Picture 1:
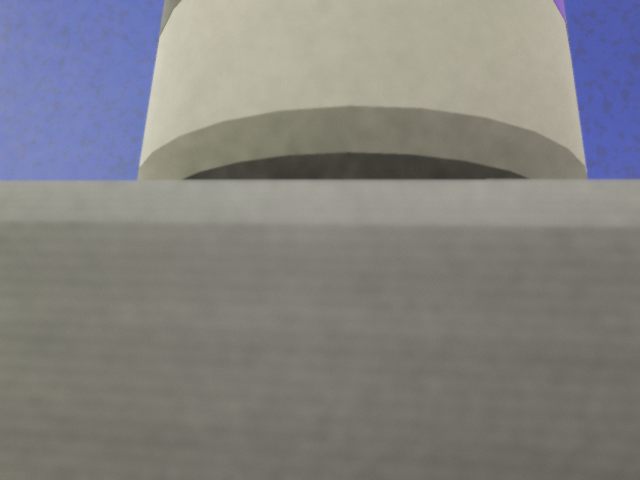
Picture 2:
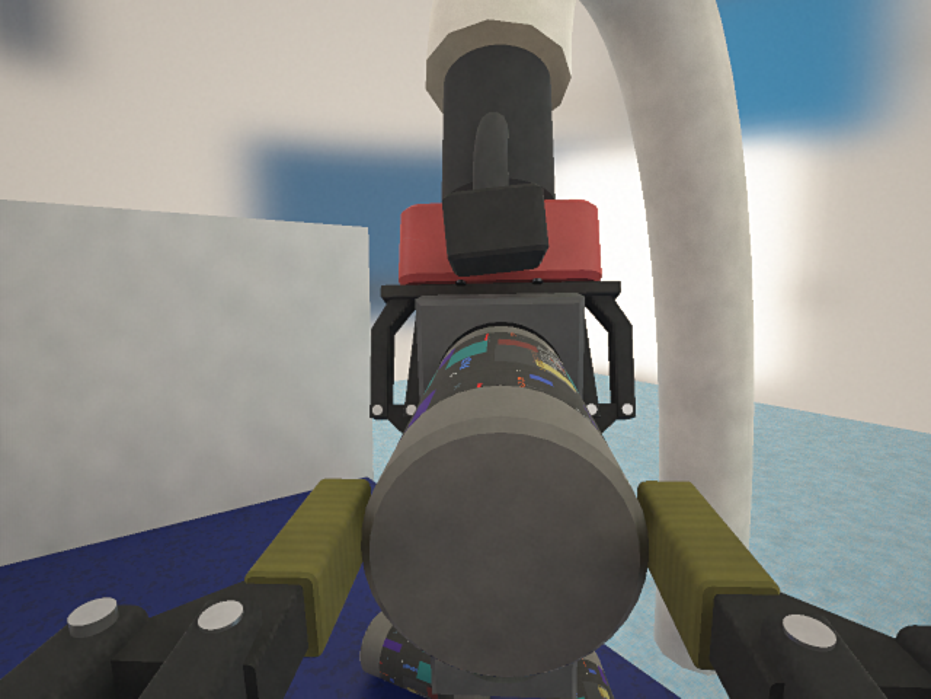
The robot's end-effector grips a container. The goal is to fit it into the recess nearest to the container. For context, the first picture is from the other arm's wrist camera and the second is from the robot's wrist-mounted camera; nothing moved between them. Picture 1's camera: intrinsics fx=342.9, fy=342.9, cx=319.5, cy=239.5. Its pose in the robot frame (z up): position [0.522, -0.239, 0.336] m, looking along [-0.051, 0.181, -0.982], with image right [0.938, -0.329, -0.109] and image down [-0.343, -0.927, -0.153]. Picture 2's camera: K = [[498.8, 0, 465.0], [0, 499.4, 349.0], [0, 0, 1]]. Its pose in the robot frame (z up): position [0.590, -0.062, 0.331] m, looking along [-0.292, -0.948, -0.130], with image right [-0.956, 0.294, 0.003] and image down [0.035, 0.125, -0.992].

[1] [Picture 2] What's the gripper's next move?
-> It's lined up and straight, so push it straight in.
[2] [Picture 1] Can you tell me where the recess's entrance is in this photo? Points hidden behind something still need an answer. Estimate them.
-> (348, 276)
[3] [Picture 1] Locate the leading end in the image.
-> (349, 233)
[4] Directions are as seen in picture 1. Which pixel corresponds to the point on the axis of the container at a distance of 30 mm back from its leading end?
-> (352, 33)
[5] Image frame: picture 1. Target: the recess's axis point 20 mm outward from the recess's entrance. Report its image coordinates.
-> (350, 129)
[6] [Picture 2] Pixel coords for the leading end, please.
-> (500, 390)
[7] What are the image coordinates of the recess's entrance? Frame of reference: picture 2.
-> (500, 386)
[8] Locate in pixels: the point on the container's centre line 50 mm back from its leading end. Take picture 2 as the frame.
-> (501, 440)
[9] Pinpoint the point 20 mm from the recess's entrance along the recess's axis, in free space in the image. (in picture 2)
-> (500, 401)
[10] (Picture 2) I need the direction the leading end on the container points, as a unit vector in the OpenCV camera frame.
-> [0.07, -0.19, 0.98]
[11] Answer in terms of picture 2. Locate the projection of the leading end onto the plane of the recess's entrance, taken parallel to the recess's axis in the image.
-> (500, 386)
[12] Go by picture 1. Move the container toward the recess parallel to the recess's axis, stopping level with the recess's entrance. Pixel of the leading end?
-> (348, 276)
